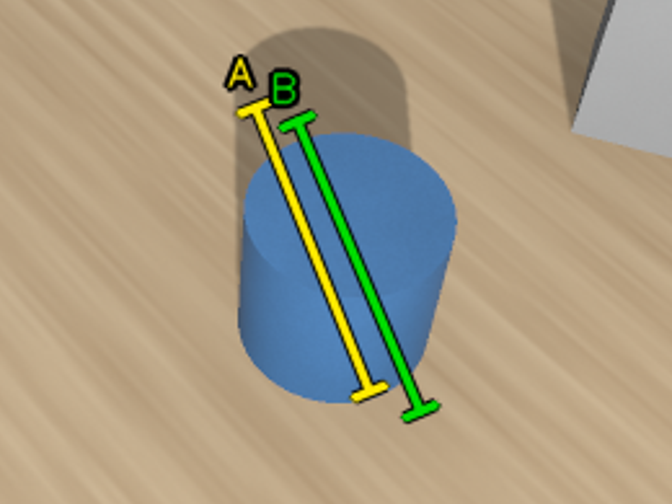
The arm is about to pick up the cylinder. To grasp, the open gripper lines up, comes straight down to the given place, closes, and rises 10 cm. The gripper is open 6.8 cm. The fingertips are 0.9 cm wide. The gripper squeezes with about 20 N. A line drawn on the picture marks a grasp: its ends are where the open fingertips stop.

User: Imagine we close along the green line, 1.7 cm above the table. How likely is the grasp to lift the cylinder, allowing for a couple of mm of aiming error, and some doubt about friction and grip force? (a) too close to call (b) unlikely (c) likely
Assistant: c
